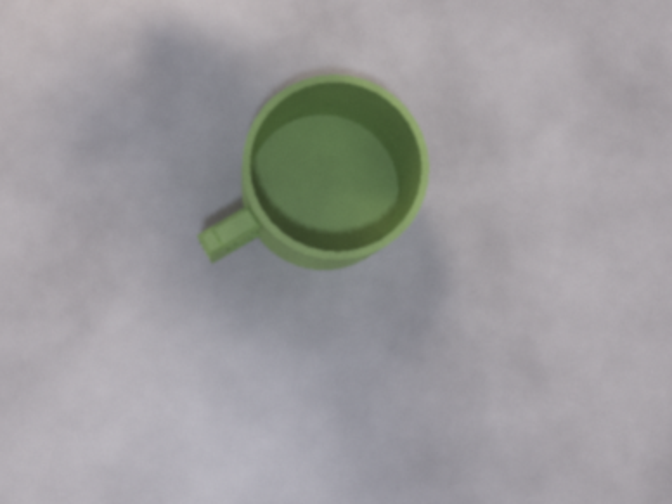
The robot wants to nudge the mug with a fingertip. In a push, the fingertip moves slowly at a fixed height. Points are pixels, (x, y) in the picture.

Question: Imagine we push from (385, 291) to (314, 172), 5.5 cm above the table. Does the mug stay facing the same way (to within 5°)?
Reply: Yes
